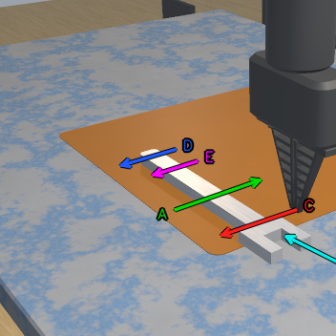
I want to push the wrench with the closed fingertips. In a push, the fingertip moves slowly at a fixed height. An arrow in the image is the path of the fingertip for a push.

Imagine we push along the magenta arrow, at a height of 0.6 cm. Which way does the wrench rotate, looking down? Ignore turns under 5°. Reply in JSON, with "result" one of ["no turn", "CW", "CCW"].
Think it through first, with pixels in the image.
The push goes from (196, 161) to (153, 174).
In the image, it goes mostly left.
The center of mass is at (217, 201).
The push's line passes above the center of mass.
Pushing left, above the center of mass, turns it counterclockwise.
Answer: {"result": "CCW"}
